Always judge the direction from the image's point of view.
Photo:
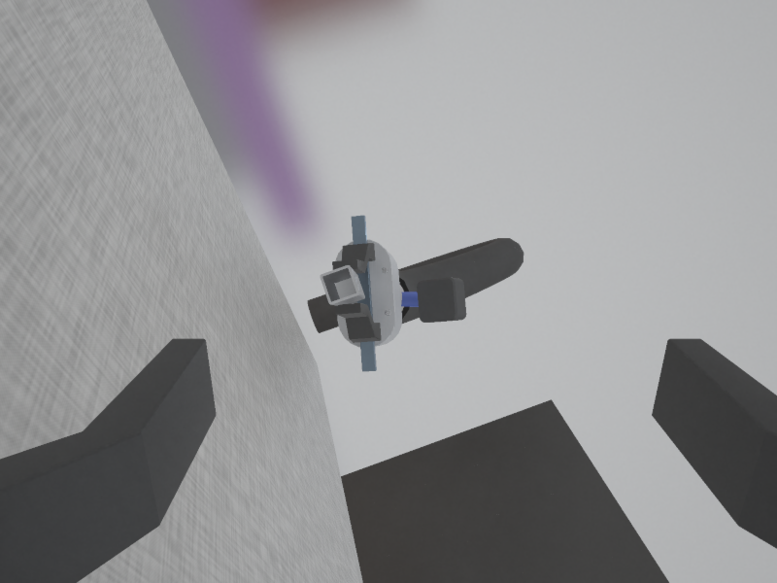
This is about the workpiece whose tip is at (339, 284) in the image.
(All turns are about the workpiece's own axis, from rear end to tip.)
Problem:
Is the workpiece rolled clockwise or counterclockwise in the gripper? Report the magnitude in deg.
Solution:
Counterclockwise, 14.9°
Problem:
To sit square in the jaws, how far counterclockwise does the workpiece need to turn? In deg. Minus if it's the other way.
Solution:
-14.9
